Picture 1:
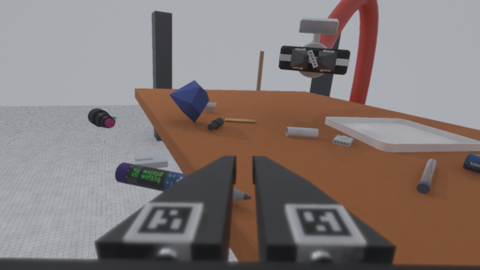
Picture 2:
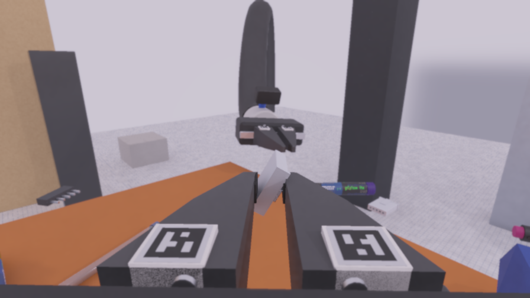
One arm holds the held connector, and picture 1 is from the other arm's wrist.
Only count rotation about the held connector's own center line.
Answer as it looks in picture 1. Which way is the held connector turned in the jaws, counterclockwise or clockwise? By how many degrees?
counterclockwise, 29.3°
